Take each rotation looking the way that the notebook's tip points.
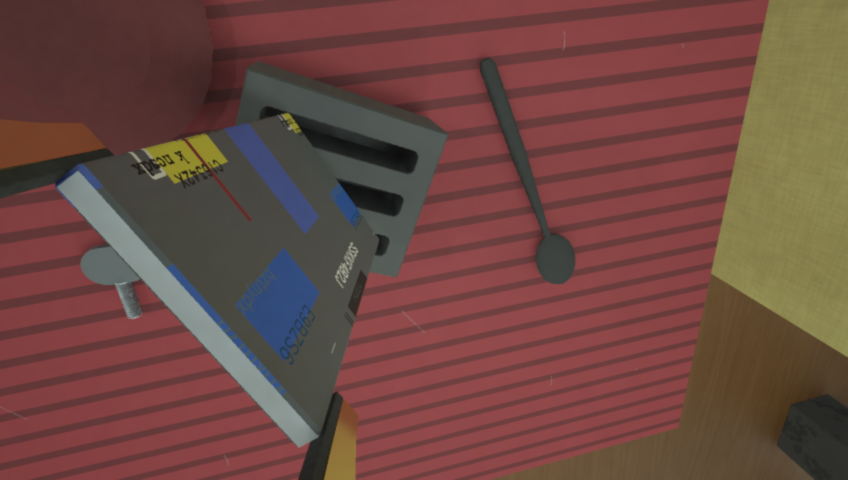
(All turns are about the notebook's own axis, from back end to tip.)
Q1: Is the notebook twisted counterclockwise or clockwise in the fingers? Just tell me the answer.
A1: clockwise
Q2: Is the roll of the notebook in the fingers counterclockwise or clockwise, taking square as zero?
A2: clockwise
